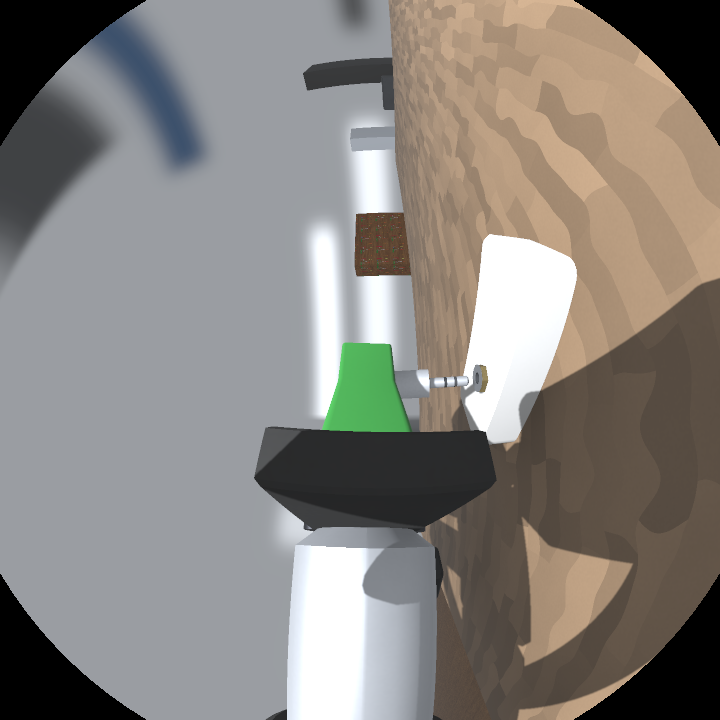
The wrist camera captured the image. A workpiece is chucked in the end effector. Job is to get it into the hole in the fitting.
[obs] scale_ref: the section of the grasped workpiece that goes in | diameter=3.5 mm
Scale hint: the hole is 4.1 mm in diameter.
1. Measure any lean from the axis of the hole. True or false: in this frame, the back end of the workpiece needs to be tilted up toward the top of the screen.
True

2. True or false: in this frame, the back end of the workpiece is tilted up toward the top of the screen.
False

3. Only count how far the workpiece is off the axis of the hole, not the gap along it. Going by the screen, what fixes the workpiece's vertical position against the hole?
Bring it higher

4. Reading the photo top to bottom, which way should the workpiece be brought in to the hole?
Toward the top

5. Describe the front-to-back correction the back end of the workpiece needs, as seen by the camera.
Leaning toward the camera

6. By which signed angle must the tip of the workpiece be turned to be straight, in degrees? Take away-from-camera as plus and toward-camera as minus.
+6°

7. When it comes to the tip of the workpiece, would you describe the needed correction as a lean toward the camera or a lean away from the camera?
Away
